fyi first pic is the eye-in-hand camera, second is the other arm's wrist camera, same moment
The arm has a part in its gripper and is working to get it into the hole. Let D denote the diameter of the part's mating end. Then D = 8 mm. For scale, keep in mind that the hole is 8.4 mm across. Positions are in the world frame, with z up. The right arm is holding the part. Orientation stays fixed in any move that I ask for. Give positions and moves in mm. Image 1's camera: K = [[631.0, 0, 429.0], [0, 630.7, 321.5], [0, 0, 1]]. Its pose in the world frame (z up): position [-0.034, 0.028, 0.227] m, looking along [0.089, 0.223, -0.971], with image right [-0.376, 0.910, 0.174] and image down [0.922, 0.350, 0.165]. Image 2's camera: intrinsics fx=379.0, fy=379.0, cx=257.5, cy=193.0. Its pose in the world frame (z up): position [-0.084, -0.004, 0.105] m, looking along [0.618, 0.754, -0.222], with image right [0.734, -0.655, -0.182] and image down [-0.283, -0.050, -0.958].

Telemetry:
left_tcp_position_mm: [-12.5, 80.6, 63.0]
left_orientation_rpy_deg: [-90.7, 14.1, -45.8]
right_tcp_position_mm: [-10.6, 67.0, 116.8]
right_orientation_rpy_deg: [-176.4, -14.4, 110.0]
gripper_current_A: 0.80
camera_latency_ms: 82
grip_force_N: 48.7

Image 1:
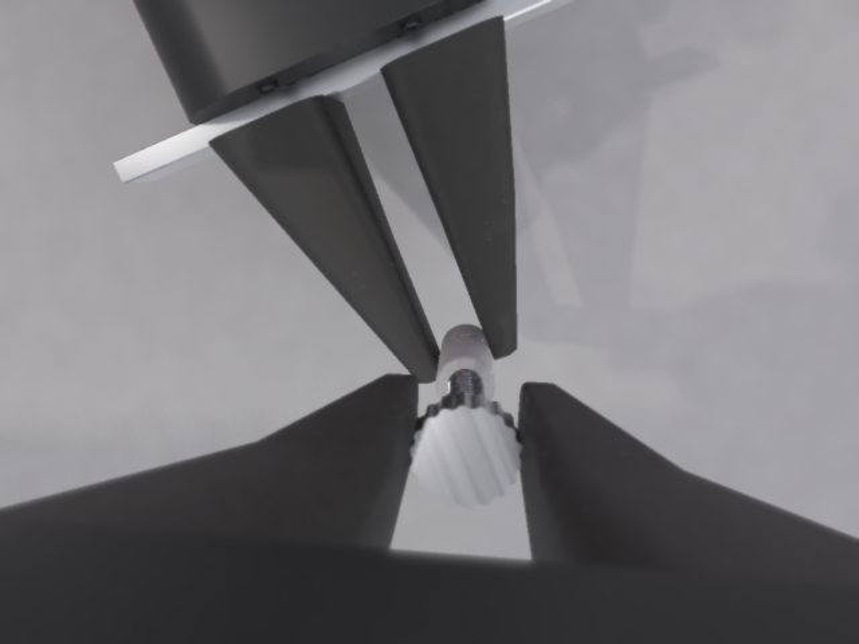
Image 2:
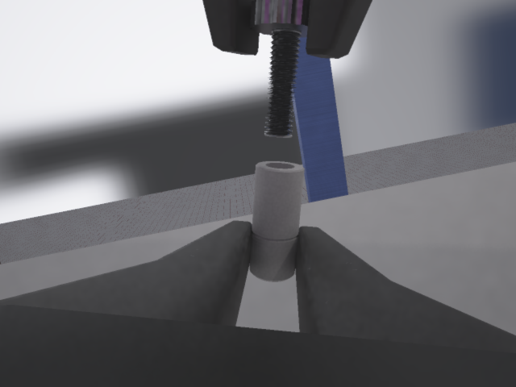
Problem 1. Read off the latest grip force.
48.7 N

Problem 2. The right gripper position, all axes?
[-10.6, 67.0, 116.8]

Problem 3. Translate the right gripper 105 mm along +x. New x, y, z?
[94.4, 67.0, 116.8]
